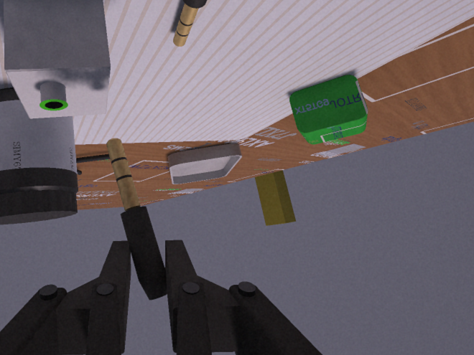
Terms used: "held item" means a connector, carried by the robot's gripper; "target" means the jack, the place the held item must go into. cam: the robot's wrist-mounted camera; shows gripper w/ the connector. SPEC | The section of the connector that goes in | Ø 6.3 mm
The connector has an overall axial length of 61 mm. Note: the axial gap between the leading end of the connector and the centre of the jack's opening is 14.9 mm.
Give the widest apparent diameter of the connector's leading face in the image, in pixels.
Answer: 11

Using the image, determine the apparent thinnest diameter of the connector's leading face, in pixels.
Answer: 4

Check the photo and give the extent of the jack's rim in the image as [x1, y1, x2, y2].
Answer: [44, 101, 63, 108]

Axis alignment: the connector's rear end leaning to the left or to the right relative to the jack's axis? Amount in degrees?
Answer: 9° right

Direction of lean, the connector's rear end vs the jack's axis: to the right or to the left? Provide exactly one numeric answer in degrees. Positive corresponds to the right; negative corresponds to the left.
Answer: 9

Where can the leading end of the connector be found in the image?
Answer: (113, 140)

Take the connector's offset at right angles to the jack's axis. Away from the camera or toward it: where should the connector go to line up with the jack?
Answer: Toward it

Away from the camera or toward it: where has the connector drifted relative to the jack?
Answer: Away from it

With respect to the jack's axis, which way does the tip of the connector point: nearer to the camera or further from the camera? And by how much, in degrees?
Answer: 5° further

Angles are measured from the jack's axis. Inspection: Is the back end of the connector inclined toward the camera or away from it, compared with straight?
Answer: The back end is inclined 5° toward the camera.

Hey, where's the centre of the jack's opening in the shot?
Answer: (53, 105)

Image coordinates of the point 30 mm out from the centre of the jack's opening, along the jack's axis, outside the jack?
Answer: (58, 179)

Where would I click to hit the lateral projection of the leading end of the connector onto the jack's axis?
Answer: (56, 140)

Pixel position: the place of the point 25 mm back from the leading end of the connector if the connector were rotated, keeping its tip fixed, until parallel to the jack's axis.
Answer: (119, 200)

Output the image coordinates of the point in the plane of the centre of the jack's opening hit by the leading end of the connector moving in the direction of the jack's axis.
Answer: (109, 107)
